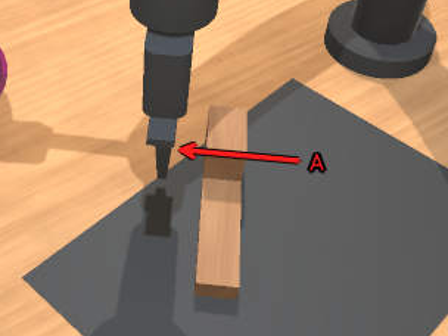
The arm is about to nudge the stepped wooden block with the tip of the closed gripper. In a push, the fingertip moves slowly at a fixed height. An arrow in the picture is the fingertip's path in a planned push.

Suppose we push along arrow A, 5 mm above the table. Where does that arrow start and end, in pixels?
From (297, 160) to (181, 149)

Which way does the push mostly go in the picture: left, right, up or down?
left

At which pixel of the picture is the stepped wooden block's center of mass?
(222, 182)

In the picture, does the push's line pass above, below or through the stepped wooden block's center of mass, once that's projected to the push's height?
Above it

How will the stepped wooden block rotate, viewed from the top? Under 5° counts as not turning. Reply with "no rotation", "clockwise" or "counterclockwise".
counterclockwise
